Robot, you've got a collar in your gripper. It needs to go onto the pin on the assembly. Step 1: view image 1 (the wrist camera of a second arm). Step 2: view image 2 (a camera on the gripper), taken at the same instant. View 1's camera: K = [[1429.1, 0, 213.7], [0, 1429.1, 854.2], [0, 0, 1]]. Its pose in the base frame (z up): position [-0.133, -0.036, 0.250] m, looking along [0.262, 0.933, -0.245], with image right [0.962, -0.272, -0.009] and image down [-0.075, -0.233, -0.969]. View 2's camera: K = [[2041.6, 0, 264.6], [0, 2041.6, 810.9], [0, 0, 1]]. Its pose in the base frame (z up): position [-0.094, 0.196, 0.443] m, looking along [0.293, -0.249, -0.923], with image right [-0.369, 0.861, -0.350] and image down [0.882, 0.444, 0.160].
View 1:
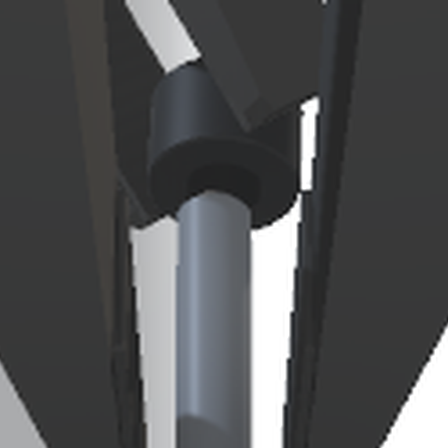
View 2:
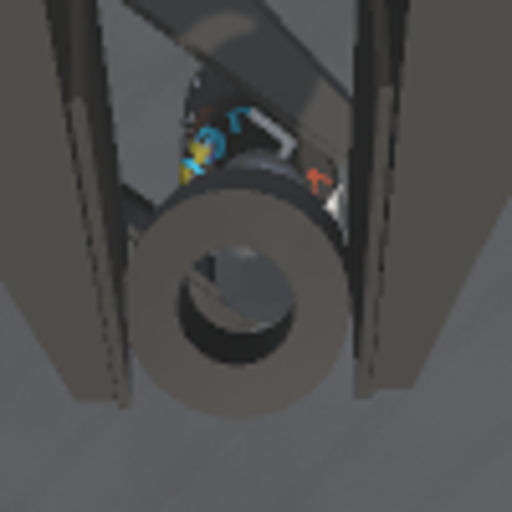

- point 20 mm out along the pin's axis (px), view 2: (273, 336)
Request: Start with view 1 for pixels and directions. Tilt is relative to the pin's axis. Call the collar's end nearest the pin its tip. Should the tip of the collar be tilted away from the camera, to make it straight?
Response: No
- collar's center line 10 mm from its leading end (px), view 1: (227, 111)
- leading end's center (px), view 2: (243, 277)
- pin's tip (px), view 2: (267, 275)
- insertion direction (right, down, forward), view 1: [0.00, 0.97, -0.23]
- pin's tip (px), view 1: (214, 204)
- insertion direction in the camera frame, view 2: [-0.02, -0.46, 0.89]
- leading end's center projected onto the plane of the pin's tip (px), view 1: (223, 194)
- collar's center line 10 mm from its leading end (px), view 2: (235, 306)
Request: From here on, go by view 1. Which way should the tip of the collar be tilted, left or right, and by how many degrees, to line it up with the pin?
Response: Right, 3 degrees
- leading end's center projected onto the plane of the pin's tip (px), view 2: (243, 274)
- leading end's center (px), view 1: (223, 189)
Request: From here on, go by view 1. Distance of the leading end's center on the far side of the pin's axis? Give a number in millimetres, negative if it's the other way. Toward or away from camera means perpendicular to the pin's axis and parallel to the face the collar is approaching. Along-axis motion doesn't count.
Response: -2
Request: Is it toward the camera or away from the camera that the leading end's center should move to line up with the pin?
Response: away
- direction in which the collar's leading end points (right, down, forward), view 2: [0.05, -0.46, 0.89]
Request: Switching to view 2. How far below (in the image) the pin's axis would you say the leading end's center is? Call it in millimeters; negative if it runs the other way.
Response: 0
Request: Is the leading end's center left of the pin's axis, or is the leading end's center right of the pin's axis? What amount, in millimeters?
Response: left, 2 mm
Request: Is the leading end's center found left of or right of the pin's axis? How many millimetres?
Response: left, 2 mm
